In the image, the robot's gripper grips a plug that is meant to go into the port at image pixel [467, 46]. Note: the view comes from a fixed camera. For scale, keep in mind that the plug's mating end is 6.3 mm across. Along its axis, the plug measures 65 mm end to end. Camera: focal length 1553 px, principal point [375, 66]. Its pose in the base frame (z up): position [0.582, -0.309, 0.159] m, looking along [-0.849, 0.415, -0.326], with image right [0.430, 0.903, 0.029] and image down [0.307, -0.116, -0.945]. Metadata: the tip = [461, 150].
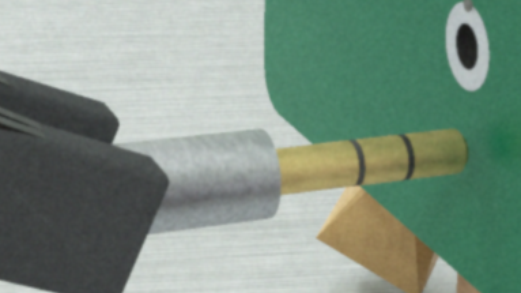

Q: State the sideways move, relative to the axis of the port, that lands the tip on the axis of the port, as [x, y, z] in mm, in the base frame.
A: [-4.8, 0.0, 13.7]

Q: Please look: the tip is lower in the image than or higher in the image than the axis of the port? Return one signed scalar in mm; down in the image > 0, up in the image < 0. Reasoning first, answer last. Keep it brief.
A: Tip at [461, 150], port at [467, 46]
Gap along the axis ≈ 2.8 mm
Pushed straight in, it lands at [478, 147]
Its miss has a component of 101.7 px down in the image
Scale that way ≈ 7.04 px/mm
Offset = 101.7 / 7.04 = 14.4 mm
Final answer: +14.4

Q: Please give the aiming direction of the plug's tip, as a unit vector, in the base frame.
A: [0.00, 1.00, -0.04]

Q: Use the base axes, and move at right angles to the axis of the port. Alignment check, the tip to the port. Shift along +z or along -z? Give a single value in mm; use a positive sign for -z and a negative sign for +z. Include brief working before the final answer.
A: Move down in the image ≈ -14.5 mm, along [0.39, 0.00, -0.92]
Move farther from the camera ≈ -0.9 mm, along [-0.92, 0.00, -0.39]
z: -14.5 × -0.92 + -0.9 × -0.39 = 13.7 mm
Final answer: -13.7

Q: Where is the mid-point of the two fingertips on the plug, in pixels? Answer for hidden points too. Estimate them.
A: [110, 199]

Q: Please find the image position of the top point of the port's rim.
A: [463, 22]

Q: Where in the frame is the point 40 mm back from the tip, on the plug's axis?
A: [192, 182]

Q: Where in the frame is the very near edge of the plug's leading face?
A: [468, 149]

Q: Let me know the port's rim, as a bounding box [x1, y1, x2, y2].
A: [455, 22, 478, 70]

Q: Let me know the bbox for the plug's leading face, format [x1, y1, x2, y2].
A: [453, 134, 468, 165]

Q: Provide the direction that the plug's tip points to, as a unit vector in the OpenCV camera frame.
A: [0.90, -0.08, 0.42]

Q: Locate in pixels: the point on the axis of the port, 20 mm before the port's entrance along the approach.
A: [338, 62]

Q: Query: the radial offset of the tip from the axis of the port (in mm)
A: 14.5 mm
